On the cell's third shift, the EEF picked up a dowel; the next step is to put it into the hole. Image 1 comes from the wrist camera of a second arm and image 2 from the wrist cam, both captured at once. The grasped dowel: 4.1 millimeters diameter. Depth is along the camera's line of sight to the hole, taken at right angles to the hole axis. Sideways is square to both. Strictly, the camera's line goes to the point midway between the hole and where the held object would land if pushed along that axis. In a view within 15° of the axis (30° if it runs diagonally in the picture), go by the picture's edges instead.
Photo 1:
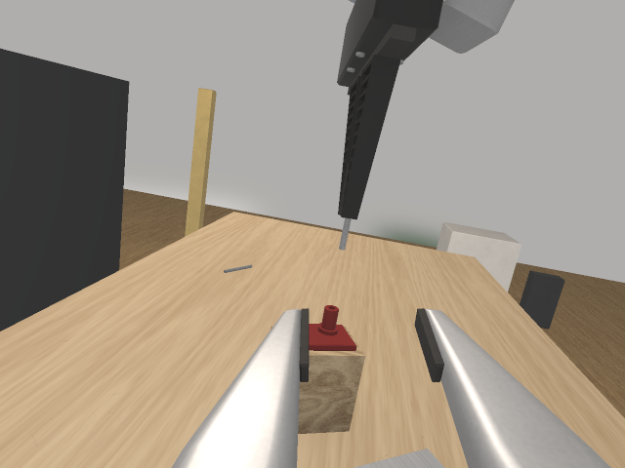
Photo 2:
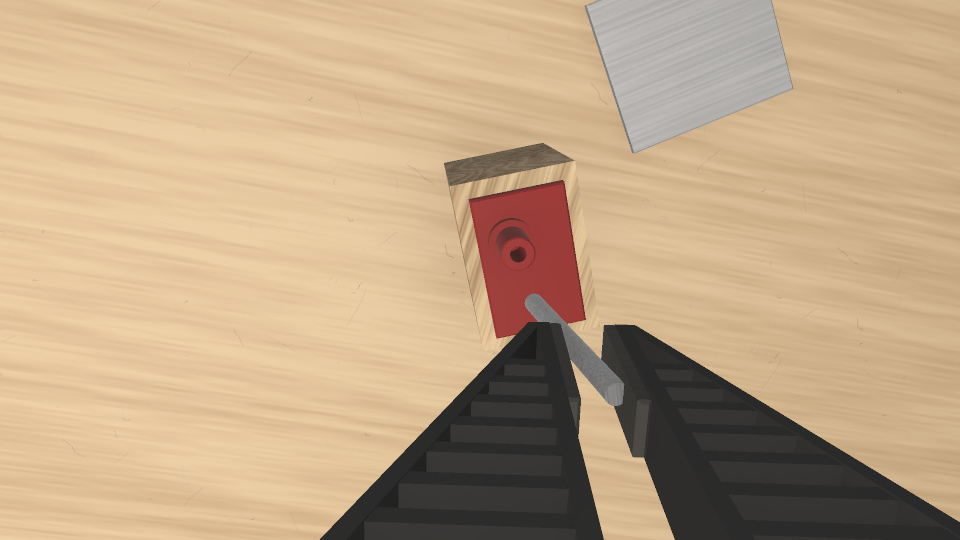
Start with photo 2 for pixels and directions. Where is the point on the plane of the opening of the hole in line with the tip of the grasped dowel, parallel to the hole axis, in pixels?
(510, 255)

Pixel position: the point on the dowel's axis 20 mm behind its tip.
(563, 335)

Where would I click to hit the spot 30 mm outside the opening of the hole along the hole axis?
(535, 286)

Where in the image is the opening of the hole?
(518, 254)

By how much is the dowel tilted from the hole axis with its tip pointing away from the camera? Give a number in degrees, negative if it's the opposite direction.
-4

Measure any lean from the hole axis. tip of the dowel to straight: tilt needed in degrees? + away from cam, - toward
+4°

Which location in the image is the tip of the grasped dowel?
(533, 302)

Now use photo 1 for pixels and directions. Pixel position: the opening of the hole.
(331, 307)

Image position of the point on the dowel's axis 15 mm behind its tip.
(346, 227)

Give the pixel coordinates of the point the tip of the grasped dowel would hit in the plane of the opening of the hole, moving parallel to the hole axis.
(331, 306)

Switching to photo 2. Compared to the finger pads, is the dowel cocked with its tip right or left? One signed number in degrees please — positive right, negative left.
-14

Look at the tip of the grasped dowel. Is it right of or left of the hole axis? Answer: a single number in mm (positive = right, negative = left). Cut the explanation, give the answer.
-2.1

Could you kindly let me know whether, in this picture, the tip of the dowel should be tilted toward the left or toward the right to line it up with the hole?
The tip should be tilted toward the right.

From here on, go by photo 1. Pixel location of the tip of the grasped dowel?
(341, 248)
